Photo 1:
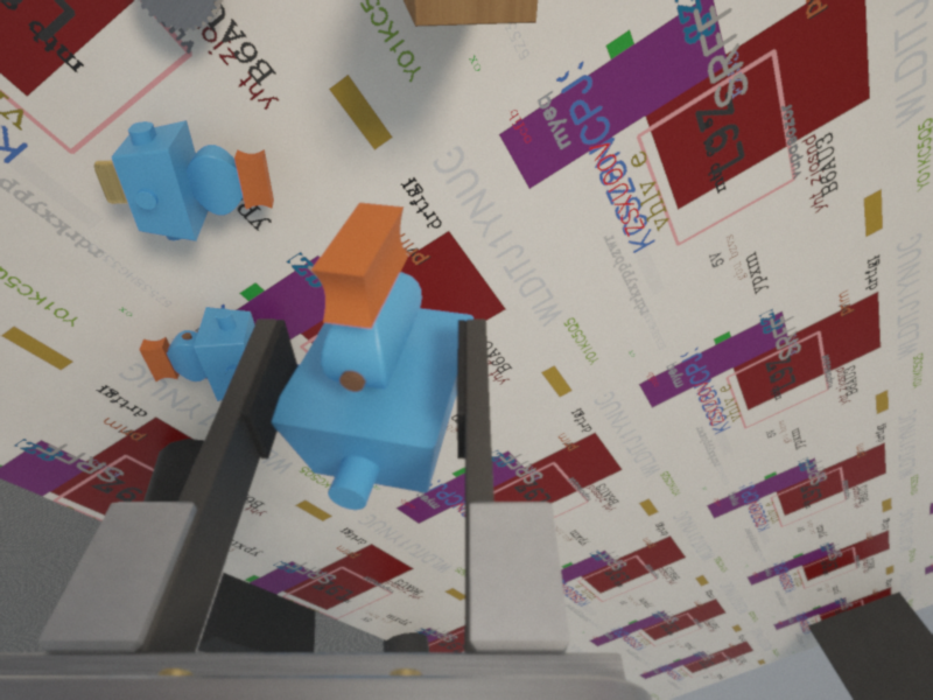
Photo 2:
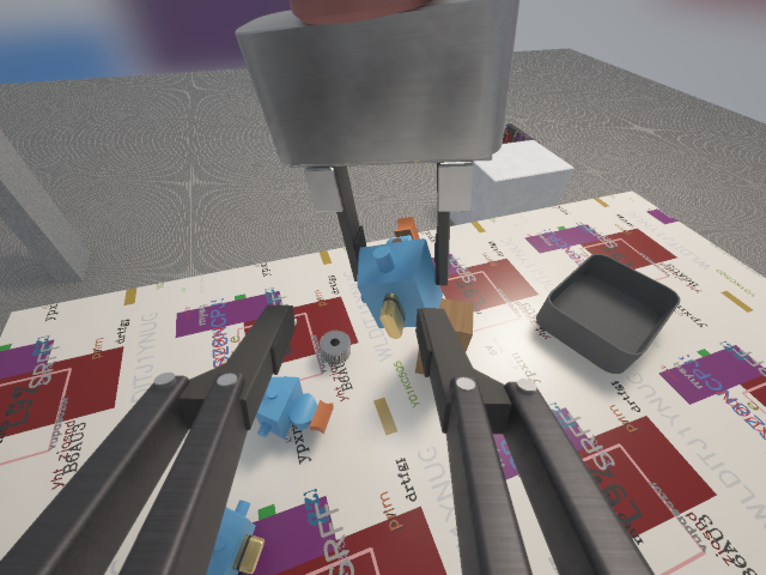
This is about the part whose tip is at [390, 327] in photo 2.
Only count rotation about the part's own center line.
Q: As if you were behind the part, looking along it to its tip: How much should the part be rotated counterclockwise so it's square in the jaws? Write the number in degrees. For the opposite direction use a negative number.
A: 11

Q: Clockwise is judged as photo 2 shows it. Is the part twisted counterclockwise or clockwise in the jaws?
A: Counterclockwise

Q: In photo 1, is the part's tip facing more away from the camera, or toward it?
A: Away

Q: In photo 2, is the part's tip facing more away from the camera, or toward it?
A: Toward

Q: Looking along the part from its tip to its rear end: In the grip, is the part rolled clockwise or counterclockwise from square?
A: Counterclockwise

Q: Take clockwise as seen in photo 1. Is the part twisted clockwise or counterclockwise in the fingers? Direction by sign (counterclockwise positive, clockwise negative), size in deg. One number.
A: -11
